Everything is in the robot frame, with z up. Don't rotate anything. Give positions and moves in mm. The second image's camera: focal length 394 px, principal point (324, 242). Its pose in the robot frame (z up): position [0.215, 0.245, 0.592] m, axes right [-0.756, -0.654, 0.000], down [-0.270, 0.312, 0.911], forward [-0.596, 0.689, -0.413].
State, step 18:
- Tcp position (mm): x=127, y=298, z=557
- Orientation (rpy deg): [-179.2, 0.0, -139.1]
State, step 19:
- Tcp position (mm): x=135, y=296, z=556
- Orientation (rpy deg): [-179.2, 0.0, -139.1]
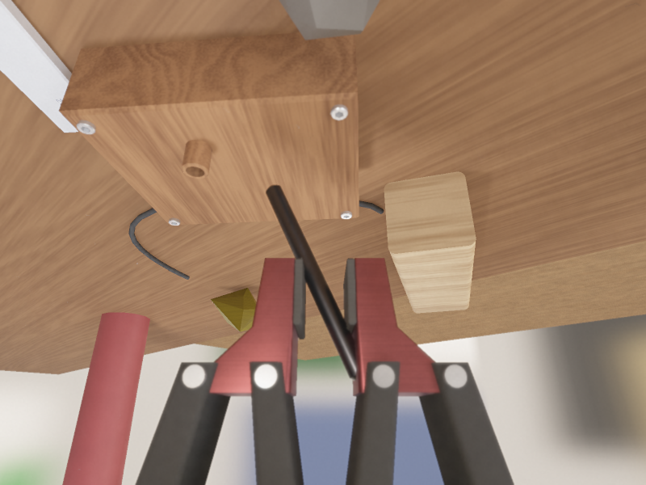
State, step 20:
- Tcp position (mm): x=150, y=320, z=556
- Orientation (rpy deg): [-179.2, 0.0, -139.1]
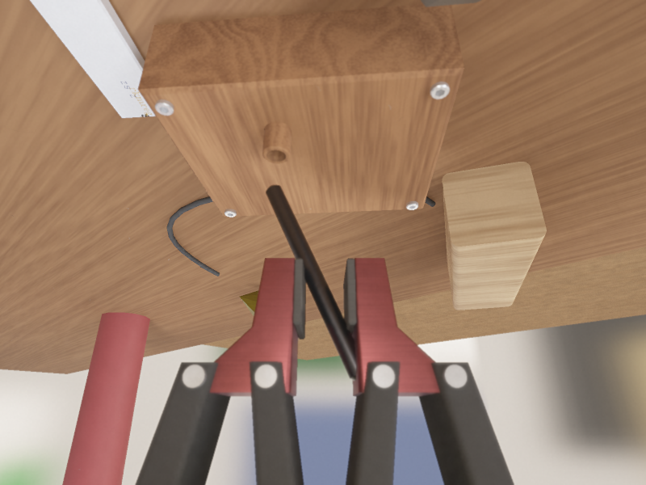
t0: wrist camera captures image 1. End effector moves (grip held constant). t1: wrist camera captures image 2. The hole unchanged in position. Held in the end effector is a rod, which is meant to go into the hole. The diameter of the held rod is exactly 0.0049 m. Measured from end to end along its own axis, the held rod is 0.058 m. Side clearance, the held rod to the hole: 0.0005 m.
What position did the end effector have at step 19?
x=135, y=296, z=556
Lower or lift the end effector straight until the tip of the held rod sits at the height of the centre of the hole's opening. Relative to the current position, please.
x=0, y=0, z=-10
